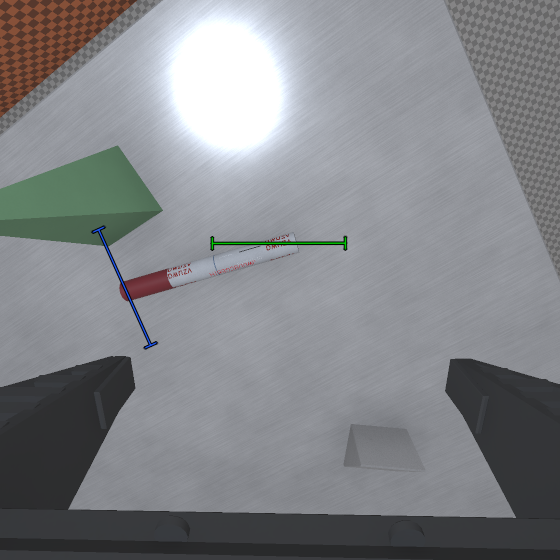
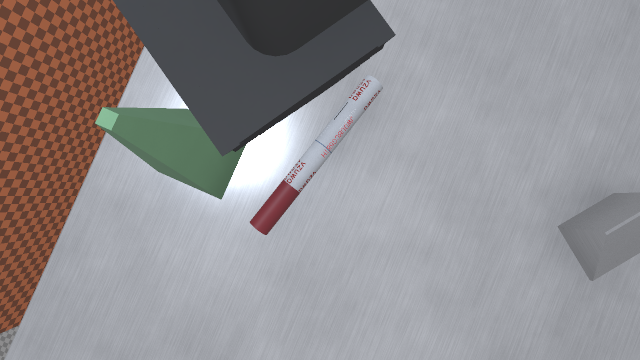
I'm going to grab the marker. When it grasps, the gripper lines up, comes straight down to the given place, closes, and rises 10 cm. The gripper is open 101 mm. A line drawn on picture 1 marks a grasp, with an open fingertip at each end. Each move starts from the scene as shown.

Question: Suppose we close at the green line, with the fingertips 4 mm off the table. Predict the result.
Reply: It slips out as the fingers close.

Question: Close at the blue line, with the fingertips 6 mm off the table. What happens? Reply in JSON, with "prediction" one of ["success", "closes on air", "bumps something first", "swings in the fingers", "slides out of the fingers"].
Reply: {"prediction": "bumps something first"}
